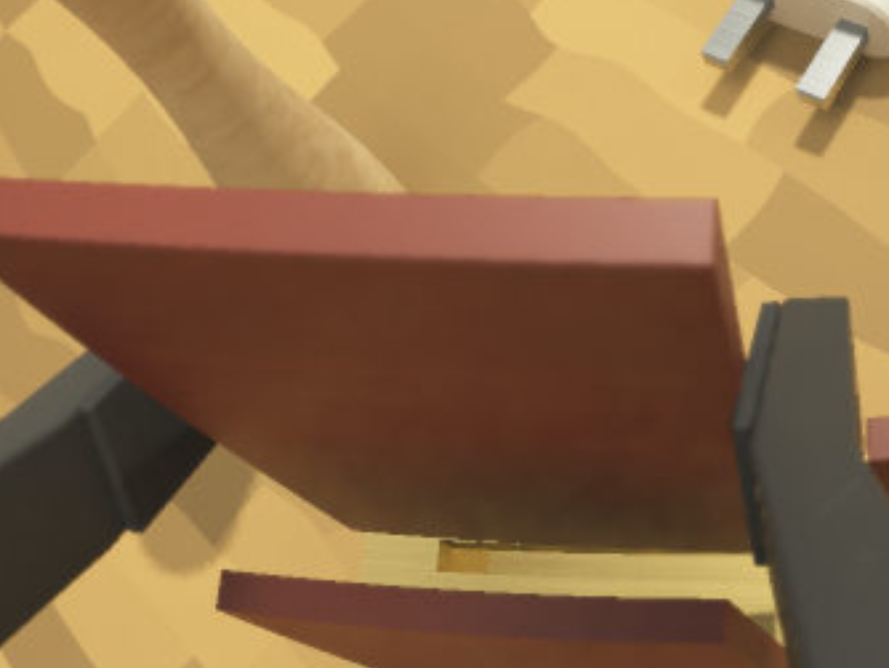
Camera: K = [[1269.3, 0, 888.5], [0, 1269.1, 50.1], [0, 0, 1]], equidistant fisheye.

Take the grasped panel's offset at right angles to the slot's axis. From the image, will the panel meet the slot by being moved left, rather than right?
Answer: No

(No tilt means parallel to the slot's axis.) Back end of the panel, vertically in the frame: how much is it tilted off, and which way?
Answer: 2.2°, down

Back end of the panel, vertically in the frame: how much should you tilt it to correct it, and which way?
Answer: 2.2°, up

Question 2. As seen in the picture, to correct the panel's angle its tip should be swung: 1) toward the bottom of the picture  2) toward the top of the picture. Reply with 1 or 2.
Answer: 1

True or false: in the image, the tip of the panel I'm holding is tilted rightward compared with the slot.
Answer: False

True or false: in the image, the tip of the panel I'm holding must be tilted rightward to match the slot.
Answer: True

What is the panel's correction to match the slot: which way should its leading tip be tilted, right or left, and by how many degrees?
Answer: Right, 7.8 degrees
